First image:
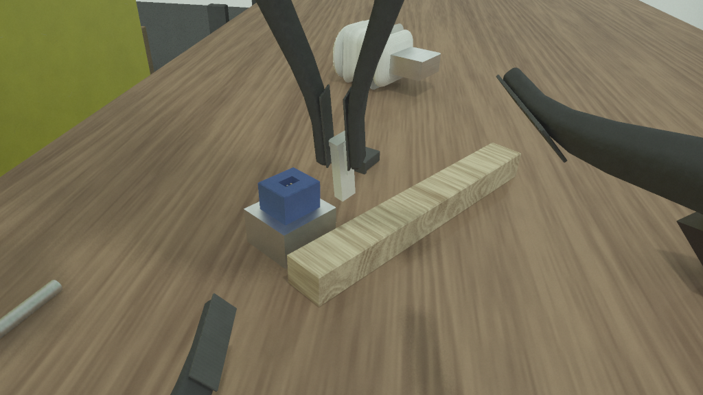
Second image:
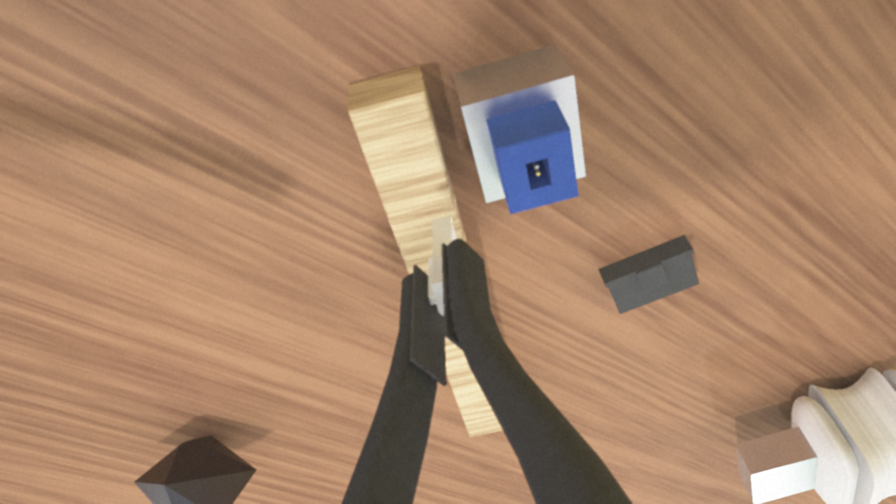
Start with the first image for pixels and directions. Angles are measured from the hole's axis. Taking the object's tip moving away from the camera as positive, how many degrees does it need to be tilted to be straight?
-8.1°
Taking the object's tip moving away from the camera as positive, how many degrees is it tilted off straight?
8.1°
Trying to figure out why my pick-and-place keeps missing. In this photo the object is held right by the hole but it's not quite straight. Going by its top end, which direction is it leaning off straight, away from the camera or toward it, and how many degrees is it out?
Toward the camera, 8.1°
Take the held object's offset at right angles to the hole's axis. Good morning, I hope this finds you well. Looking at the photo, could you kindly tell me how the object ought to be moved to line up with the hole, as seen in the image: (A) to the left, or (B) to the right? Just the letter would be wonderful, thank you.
A
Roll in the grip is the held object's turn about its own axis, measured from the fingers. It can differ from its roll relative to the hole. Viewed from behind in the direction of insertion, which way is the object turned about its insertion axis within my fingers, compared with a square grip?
Clockwise
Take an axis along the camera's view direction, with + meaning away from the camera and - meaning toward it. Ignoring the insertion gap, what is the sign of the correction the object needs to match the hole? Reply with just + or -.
+
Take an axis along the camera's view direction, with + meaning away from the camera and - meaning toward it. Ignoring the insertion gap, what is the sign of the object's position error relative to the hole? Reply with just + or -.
-
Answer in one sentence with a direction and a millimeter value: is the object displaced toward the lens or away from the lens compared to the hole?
It is displaced 12.5 mm toward the lens.
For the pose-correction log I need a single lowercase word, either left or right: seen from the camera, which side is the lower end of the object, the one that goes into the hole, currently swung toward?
right
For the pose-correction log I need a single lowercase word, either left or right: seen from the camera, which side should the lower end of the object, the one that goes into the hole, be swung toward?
left
